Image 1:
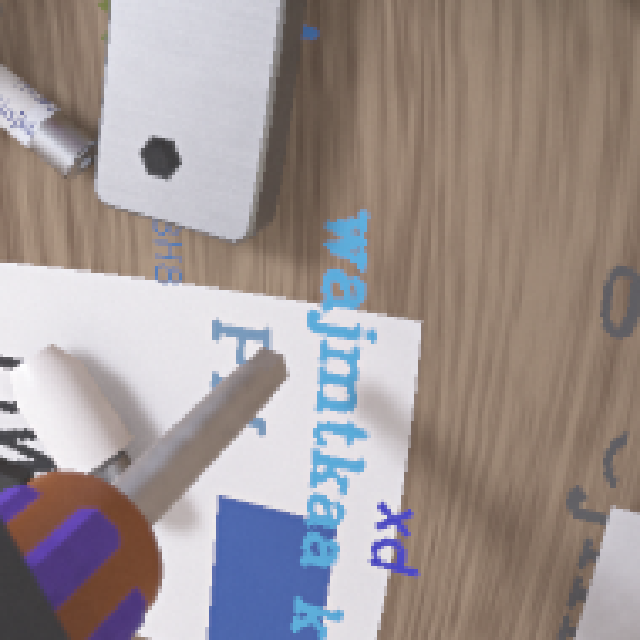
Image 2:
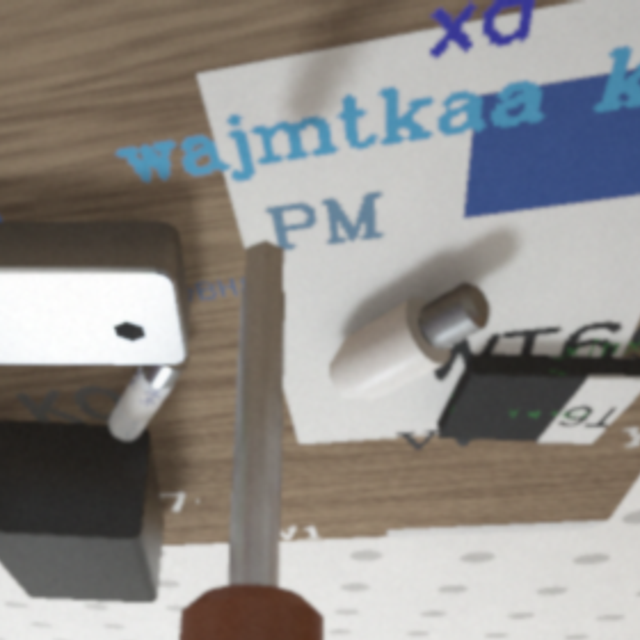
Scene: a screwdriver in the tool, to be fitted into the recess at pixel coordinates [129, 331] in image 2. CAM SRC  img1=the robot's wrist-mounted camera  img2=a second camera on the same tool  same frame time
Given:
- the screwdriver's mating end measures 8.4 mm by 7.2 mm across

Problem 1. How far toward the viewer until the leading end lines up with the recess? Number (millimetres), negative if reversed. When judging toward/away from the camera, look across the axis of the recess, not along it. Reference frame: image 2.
-33.2
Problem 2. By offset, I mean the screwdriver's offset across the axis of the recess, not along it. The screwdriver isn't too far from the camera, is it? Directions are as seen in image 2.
No, it isn't.
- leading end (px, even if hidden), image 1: (269, 367)
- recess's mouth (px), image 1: (160, 157)
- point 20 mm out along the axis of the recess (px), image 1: (112, 176)
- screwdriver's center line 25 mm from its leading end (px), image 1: (220, 416)
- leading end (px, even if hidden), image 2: (264, 253)
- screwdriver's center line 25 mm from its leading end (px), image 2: (261, 363)
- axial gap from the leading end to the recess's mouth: 3.6 mm
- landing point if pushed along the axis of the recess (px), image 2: (265, 239)
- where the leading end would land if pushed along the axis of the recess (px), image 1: (275, 361)
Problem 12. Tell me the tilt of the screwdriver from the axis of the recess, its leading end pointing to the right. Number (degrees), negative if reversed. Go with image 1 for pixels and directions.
+0.1
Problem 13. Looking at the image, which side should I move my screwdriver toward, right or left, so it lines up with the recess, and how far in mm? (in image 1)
Left, 29.2 mm
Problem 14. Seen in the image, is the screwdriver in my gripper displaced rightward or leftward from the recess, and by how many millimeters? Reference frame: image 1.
Rightward, 29.2 mm
